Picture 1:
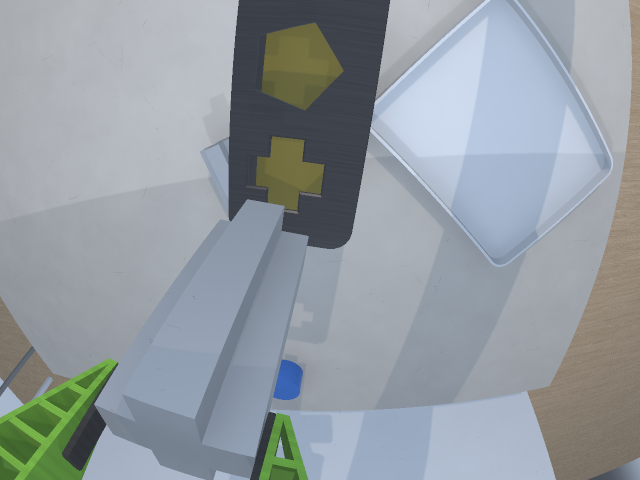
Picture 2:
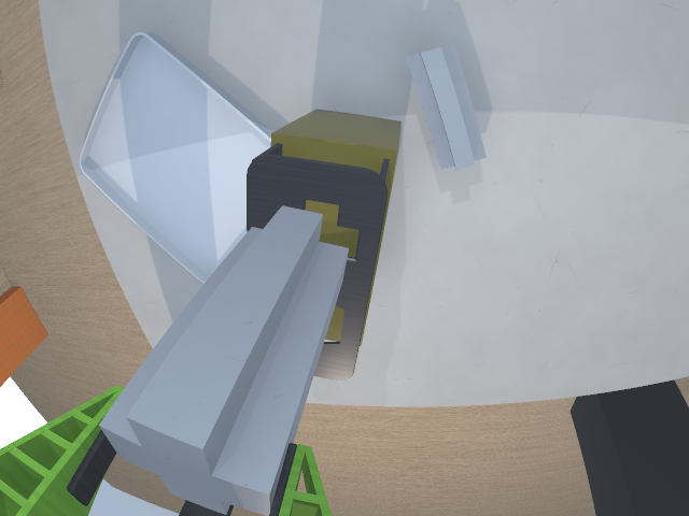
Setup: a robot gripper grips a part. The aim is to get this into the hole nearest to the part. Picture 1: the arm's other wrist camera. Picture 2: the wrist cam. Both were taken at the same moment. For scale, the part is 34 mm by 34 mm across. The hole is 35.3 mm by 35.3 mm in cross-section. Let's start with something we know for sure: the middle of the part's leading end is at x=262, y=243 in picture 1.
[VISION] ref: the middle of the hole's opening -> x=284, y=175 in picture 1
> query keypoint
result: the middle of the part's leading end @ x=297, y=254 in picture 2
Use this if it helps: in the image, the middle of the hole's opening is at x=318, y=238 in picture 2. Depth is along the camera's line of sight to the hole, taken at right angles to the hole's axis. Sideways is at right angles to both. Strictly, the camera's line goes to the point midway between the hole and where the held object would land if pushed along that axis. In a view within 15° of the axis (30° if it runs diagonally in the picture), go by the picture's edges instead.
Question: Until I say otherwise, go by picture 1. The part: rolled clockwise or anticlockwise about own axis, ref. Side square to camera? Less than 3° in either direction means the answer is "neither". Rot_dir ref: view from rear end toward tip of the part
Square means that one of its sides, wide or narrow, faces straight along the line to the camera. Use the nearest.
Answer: anticlockwise
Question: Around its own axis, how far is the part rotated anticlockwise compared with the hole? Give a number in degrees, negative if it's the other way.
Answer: -3
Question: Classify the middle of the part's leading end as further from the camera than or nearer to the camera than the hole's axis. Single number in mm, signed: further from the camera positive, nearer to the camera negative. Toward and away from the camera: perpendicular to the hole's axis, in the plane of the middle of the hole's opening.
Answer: 13.2
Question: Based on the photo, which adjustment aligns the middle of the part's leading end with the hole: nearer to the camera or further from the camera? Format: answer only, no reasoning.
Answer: nearer
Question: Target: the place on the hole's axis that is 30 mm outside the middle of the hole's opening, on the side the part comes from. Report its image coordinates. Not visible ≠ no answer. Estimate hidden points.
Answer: x=269, y=200
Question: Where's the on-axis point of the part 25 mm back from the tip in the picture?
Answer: x=243, y=282
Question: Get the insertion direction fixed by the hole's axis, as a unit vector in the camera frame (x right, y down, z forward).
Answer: [0.09, -0.49, 0.87]
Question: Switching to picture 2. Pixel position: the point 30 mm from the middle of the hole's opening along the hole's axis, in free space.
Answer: x=301, y=274
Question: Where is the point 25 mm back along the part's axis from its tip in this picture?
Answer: x=274, y=297
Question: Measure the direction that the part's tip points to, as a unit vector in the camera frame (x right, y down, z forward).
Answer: [0.16, -0.50, 0.85]
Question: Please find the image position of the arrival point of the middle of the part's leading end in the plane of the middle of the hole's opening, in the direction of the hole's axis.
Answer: x=321, y=210
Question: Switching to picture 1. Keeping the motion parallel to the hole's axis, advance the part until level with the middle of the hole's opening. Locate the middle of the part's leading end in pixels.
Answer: x=281, y=203
